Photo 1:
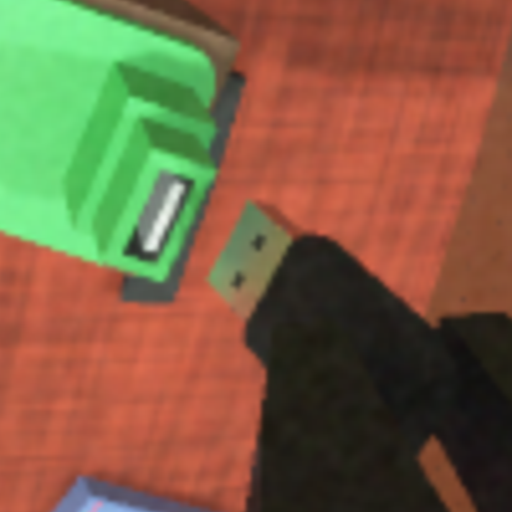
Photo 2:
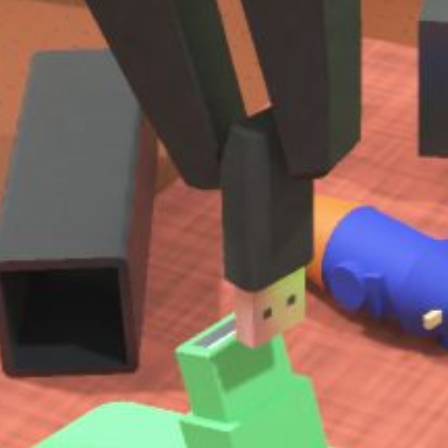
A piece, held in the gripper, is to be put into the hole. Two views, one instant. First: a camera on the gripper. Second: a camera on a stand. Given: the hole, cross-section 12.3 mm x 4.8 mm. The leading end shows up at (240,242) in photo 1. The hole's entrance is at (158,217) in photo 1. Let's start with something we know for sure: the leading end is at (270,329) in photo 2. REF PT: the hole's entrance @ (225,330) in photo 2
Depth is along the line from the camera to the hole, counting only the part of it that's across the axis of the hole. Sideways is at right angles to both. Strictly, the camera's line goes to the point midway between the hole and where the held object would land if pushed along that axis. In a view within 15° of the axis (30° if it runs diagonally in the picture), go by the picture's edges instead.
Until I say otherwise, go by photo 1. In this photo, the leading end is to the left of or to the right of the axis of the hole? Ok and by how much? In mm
right, 7.9 mm
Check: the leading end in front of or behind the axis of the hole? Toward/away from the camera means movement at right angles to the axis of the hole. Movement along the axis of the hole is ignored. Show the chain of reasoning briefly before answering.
Photo 1: leading end at (240,242), hole at (158,217)
Photo 2: leading end at (270,329), hole at (225,330)
Let g be the gap along the axis, d the offset away from photo 1's camera, and s the offset to the right in photo 1
s ≈ 7.9 mm
In photo 1 it looks 6.7 mm out along the axis: 0.42 g + 0.9 d - 0.06 s = 6.7
In photo 2 it looks -1.9 mm out along the axis: 0.93 g - 0.37 d - 0.04 s = -1.9
Solving: g = 1.2 mm, d = 7.4 mm
So: behind
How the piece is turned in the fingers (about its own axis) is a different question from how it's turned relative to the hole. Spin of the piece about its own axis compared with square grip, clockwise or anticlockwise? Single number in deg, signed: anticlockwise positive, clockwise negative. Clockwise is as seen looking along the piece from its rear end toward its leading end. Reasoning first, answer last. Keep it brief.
Across its leading end, its midline runs from (218,283) to (262,201)
Square in the fingers, that would run from (234,283) to (245,200)
So it's rolled about 24° clockwise
So: -24
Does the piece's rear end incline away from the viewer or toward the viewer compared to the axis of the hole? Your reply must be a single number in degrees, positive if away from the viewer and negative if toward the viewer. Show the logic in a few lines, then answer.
Leading end at (240,242)
30 mm back along its center line: (371,375)
If it were straight, that would be at (300,362)
The difference has a component of 50.0 px away from the viewer
At about 7.68 px/mm, that's 50.0 / 7.68 = 6.5 mm
Its rear end leans asin(6.5 / 30) = 13° that way, so its leading end points toward the viewer
So: +13
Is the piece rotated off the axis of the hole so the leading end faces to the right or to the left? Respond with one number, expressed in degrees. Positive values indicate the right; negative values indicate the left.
-13
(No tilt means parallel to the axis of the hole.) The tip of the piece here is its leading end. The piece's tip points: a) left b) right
a
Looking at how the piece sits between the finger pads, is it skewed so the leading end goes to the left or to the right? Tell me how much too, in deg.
left, 18 deg
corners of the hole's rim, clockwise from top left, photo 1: (161,168), (196,180), (156,265), (121,254)
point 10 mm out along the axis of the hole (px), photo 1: (171,251)
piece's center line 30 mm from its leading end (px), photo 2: (268,172)
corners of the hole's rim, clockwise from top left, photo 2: (190,344), (240,313), (260,316), (209,348)
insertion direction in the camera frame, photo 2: [0.23, 0.87, 0.44]
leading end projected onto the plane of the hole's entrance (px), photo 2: (272,336)
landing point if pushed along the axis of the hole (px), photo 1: (238,238)
